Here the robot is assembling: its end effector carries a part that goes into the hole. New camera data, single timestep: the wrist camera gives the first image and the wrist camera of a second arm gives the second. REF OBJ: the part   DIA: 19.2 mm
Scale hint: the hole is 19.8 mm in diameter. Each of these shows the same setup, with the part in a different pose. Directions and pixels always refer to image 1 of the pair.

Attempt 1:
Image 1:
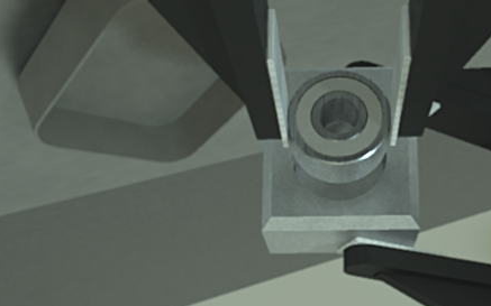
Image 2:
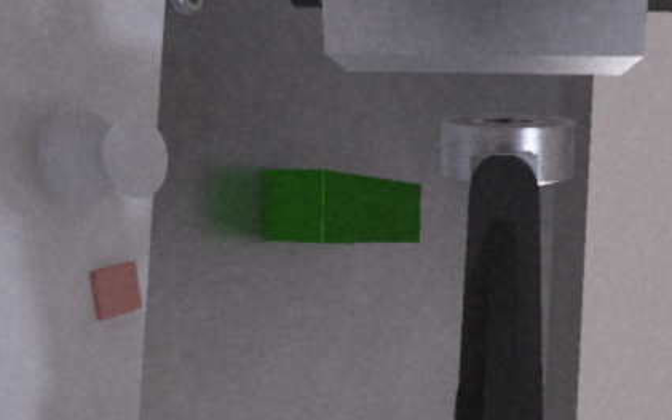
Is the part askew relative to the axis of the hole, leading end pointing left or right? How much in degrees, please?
0°
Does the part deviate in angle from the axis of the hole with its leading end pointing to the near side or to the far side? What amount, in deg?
0°

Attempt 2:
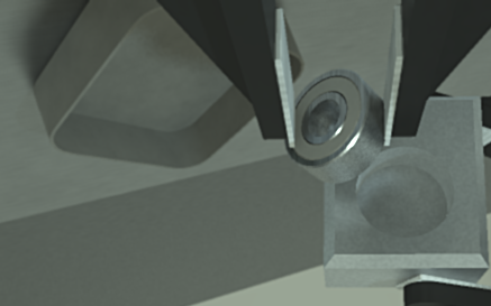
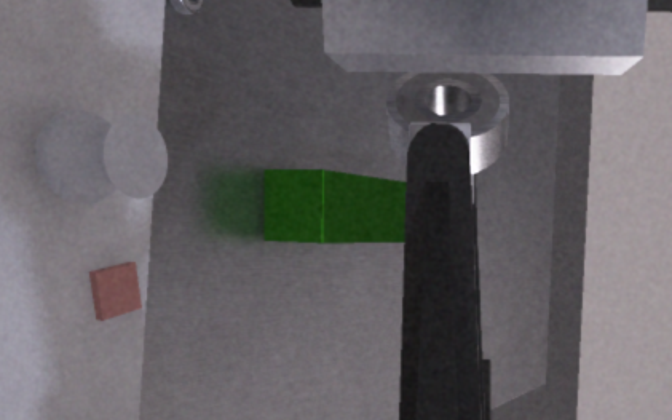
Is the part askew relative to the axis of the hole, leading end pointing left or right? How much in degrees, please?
Right, 33°

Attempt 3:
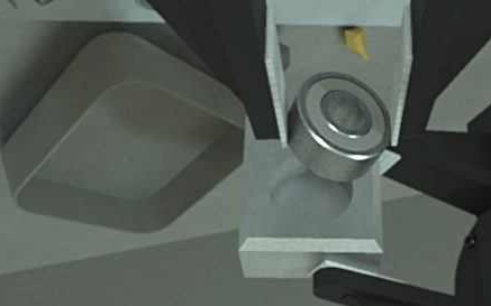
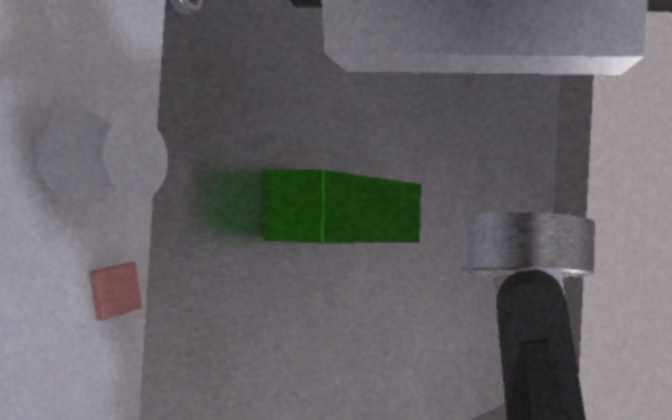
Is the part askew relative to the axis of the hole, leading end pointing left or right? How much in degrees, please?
Left, 20°
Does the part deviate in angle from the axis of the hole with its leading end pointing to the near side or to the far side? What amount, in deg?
Near side, 2°
